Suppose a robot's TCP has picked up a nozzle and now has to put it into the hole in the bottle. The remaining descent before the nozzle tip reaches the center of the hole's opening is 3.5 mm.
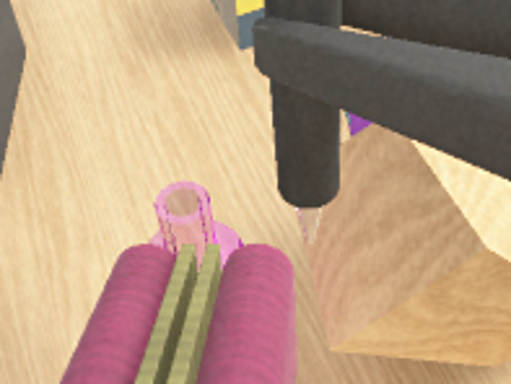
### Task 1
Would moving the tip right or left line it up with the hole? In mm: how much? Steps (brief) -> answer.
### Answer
Tip at (310, 241), hole at (182, 202)
Gap along the axis ≈ 3.5 mm
Pushed straight in, it lands at (310, 250)
Its miss has a component of 122.5 px right
Scale that way ≈ 4.28 px/mm
Offset = 122.5 / 4.28 = 28.6 mm
Final answer: 28.6 mm left
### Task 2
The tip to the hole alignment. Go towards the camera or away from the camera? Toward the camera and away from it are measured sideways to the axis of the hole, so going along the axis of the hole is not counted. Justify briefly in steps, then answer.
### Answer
Tip at (310, 241), hole at (182, 202)
Gap along the axis ≈ 3.5 mm
Pushed straight in, it lands at (310, 250)
Its miss has a component of 61.9 px towards the camera
Scale that way ≈ 3.45 px/mm
Offset = 61.9 / 3.45 = 17.9 mm
Final answer: Away
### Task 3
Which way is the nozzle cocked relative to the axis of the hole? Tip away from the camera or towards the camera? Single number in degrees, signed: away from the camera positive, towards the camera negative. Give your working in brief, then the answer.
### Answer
Tip at (310, 241)
50 mm back along its center line: (305, 85)
If it were straight, that would be at (308, 84)
The difference has a component of 1.0 px towards the camera
At about 3.96 px/mm, that's 1.0 / 3.96 = 0.3 mm
Its top leans asin(0.3 / 50) = 0° that way
Final answer: 0
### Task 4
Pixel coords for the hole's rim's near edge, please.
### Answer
(183, 216)
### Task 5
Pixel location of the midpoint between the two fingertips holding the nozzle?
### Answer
(271, 12)
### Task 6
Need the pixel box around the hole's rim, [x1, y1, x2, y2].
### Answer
[164, 188, 200, 216]
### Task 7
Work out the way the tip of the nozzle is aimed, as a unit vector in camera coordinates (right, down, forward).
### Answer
[0.04, 0.59, 0.80]
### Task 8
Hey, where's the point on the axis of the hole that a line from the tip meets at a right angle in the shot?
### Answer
(180, 193)
